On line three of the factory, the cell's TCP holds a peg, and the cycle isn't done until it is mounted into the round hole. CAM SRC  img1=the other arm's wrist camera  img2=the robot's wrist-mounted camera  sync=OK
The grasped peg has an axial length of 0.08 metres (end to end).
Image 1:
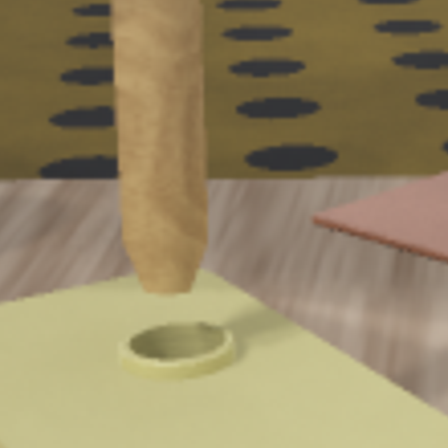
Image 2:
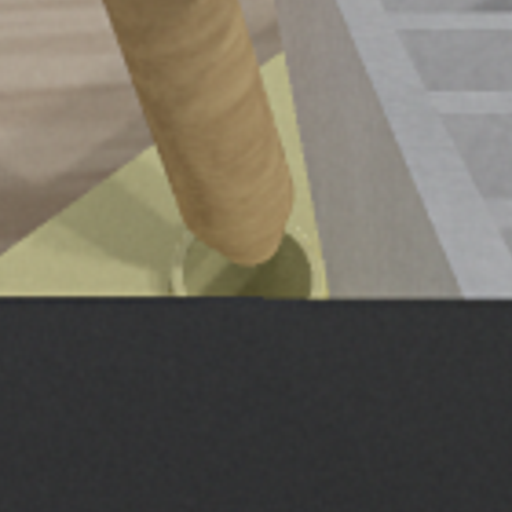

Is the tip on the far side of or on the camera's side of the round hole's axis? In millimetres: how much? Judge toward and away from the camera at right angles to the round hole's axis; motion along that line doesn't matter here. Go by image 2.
camera's side, 1 mm
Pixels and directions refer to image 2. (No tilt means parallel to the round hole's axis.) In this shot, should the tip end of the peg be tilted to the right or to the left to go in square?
It should be tilted to the left.
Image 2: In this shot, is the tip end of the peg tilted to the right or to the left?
It's tilted to the right.
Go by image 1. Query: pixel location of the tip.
[167, 291]
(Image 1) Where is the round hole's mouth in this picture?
[177, 341]
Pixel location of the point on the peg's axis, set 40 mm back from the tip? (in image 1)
[156, 10]
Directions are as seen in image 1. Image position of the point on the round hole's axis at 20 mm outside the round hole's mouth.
[163, 213]
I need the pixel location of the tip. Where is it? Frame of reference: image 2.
[249, 237]
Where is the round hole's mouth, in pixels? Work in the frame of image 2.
[247, 274]
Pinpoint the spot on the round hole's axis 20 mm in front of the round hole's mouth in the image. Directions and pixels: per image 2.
[253, 165]
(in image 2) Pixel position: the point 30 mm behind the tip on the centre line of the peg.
[192, 63]
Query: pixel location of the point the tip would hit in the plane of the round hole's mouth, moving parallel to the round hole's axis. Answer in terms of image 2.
[247, 279]
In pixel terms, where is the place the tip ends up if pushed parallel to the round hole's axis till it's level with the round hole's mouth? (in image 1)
[173, 341]
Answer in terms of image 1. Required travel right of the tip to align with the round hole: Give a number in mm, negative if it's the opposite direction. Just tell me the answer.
+1
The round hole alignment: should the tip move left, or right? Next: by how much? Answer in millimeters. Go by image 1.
right, 1 mm
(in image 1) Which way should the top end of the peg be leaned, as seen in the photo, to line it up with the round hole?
Left
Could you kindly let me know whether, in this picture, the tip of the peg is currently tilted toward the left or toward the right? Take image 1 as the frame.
The tip is tilted toward the left.
